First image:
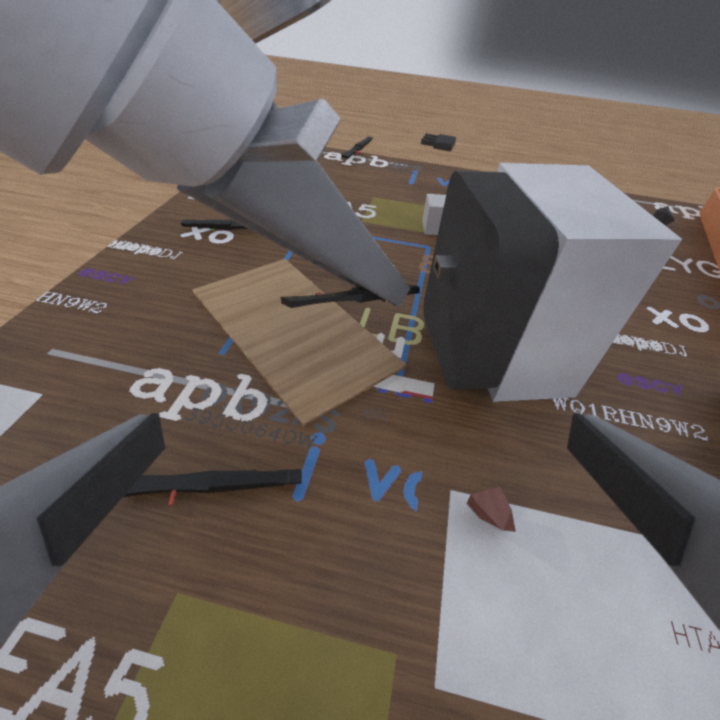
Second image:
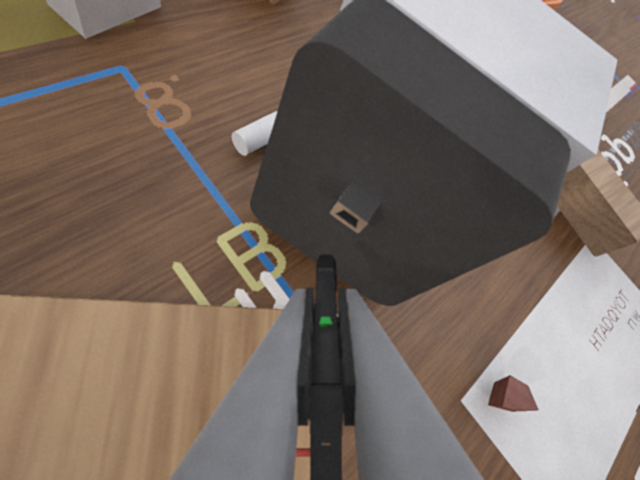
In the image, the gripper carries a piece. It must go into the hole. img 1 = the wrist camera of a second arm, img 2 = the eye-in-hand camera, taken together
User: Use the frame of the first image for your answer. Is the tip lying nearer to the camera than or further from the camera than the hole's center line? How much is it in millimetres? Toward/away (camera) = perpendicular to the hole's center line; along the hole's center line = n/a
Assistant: further, 5 mm

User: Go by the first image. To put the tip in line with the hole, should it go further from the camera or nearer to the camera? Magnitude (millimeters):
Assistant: nearer, 5 mm

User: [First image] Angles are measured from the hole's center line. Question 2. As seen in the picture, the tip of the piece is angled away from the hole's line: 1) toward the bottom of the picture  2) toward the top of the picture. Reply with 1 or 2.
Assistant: 2

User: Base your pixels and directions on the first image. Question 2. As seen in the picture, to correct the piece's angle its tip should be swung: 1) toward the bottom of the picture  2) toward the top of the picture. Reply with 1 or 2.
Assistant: 1

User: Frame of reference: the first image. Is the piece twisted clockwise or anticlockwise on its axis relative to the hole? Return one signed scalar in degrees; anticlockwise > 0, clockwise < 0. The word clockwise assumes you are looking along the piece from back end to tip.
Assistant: +23.9

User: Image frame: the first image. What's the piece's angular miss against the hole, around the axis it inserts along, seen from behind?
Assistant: 23.9 degrees counterclockwise

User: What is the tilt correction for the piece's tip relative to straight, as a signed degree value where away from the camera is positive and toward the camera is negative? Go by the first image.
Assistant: -29.1°

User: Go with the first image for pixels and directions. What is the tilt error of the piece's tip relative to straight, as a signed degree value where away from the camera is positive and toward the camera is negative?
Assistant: +29.1°
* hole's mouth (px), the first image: (436, 267)
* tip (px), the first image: (416, 288)
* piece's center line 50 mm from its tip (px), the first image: (333, 297)
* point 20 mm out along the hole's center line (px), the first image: (397, 267)
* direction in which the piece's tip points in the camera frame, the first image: [0.80, -0.18, 0.58]
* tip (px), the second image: (326, 257)
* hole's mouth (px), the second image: (348, 218)
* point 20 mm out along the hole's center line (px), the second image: (313, 271)
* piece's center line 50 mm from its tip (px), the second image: (326, 442)
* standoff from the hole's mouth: 9 mm
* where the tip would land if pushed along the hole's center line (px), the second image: (339, 236)
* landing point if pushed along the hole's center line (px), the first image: (433, 288)

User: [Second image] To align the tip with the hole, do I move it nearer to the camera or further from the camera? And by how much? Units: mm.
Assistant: nearer, 12 mm

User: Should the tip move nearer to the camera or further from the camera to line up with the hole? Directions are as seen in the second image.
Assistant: nearer
